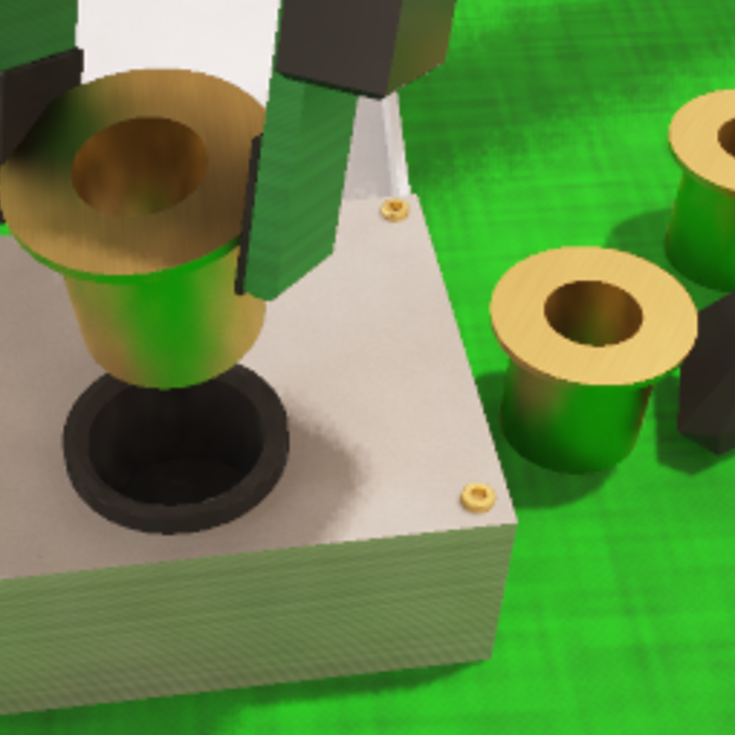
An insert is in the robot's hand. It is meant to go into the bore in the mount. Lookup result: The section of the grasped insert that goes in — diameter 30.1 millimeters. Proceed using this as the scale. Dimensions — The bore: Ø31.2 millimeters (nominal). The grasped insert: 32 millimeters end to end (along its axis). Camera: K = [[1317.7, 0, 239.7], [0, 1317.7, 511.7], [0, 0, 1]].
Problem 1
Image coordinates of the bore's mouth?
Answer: [175, 429]

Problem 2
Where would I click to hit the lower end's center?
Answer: [173, 313]

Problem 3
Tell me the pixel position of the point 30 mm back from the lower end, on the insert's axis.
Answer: [141, 176]

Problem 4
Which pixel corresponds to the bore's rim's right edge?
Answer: [263, 419]

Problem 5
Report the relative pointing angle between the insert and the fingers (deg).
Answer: 29 deg

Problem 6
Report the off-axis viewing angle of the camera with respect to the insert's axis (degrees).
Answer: 41 deg

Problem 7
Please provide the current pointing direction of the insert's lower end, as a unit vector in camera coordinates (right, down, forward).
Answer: [0.11, 0.52, 0.85]

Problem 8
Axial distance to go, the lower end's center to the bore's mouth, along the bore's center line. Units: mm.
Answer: 24.1 mm

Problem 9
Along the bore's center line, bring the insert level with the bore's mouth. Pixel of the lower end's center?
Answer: [184, 416]

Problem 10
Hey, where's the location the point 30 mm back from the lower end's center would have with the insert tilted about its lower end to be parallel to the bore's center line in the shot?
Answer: [156, 158]

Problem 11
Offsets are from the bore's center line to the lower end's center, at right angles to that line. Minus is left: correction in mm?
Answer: -1.9 mm

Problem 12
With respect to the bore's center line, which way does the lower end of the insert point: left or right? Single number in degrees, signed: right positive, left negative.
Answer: 4

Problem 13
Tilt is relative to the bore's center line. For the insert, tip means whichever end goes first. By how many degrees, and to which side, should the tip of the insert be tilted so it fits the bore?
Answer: 4° to the left

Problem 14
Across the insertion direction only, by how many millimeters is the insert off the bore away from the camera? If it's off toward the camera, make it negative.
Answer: +3.0 mm

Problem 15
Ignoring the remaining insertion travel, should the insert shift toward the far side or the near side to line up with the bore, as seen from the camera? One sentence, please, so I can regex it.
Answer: It should shift toward the near side.

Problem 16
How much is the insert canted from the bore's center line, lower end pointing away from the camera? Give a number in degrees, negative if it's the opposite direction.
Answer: 7

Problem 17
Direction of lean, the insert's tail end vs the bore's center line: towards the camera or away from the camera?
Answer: towards
